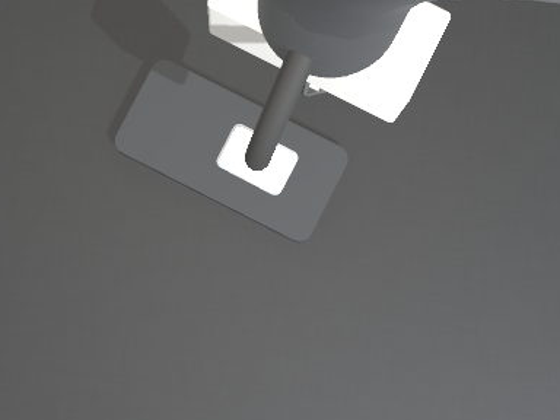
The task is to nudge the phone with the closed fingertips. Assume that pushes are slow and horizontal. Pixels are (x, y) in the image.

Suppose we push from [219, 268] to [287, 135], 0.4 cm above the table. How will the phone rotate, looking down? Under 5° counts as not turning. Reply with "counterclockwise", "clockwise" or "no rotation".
counterclockwise

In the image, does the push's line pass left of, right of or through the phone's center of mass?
Right of it

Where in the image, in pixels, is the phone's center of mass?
[231, 150]

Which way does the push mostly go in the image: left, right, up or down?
up
